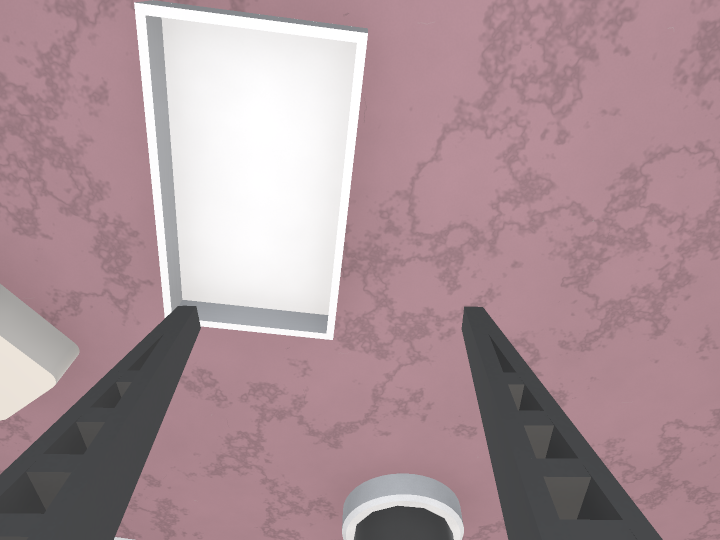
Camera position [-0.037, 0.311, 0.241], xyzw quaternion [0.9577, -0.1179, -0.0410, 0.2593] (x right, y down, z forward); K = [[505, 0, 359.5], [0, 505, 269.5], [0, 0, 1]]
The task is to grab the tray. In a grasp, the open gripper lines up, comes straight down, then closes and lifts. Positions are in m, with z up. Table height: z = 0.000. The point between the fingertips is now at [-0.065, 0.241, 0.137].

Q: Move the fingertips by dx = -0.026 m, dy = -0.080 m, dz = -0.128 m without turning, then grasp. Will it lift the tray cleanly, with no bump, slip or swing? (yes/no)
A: yes

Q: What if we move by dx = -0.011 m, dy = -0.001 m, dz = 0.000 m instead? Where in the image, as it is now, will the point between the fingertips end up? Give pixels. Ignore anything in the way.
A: [289, 328]

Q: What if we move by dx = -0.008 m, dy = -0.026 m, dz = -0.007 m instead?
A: [330, 379]

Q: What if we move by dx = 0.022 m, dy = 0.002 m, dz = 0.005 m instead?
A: [416, 304]

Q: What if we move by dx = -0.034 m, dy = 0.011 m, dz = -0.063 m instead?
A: [243, 208]

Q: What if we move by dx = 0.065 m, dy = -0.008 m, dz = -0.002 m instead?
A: [593, 288]

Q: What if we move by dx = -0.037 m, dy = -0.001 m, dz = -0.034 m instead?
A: [229, 278]

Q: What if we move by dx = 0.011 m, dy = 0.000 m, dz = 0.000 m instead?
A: [373, 308]

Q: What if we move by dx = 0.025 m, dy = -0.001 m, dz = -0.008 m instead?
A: [424, 285]
